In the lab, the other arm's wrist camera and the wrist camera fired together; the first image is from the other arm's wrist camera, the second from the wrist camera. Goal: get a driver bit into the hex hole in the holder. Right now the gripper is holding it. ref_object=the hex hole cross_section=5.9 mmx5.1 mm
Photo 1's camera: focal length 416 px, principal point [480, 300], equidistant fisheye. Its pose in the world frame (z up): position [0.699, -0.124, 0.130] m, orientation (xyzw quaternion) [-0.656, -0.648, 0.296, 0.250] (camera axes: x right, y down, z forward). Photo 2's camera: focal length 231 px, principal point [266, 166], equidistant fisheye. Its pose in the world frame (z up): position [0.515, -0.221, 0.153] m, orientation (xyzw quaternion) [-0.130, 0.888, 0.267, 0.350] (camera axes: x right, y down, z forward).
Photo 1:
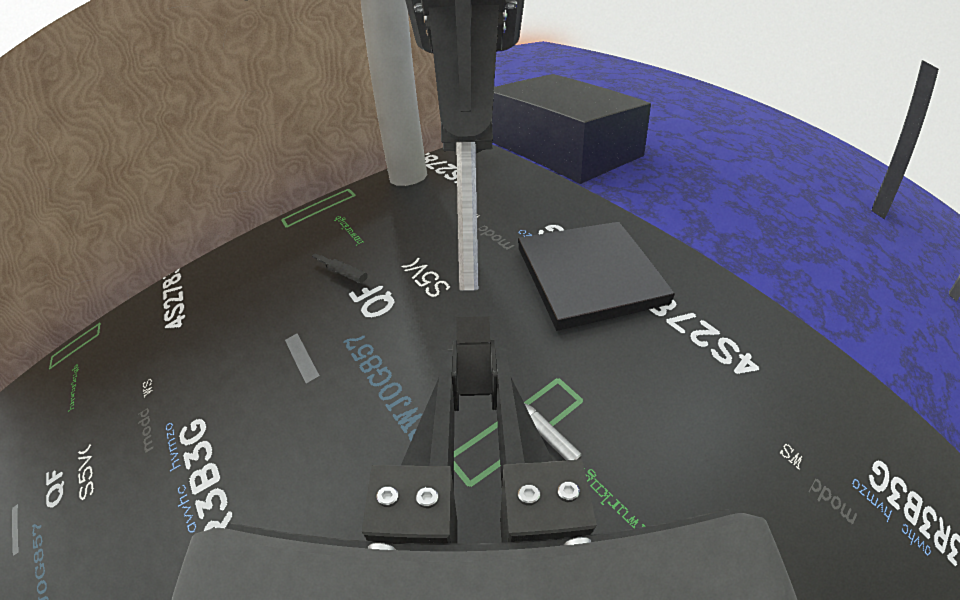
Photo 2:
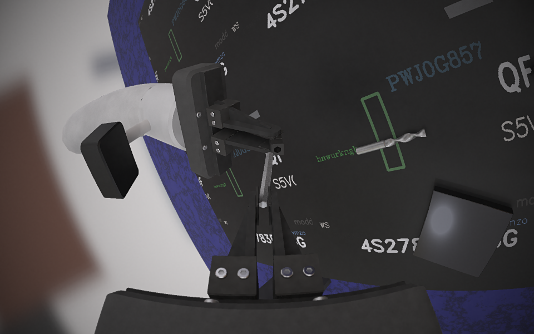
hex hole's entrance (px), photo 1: [472, 317]
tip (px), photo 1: [468, 290]
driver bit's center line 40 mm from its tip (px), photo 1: [466, 157]
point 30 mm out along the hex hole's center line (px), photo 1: [470, 222]
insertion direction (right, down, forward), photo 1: [0.03, 1.00, -0.06]
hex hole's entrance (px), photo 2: [277, 149]
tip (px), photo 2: [269, 154]
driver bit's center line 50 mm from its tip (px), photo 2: [263, 203]
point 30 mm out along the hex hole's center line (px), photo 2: [282, 173]
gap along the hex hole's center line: 7.8 mm
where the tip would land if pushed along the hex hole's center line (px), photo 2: [269, 149]
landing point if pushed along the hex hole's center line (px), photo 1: [469, 316]
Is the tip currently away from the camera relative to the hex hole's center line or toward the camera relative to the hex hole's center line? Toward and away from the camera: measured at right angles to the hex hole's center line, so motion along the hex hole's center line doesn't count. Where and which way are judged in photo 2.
toward
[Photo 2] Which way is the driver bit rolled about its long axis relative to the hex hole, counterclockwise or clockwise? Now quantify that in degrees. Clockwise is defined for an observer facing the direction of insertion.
Hard to tell from this view: probably between 23 degrees clockwise and 8 degrees counterclockwise. A closer look or another angle would help.
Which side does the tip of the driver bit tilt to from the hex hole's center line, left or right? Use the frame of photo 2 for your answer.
right
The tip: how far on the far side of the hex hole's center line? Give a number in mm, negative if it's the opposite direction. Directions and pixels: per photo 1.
-6.4
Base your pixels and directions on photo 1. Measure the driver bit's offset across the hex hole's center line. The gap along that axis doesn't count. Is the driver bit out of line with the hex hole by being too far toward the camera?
Yes
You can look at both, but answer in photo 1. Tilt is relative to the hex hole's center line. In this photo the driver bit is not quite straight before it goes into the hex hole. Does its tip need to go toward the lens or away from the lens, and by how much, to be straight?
Toward the lens, 9°
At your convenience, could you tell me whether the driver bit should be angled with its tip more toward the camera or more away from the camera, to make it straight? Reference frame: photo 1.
Toward
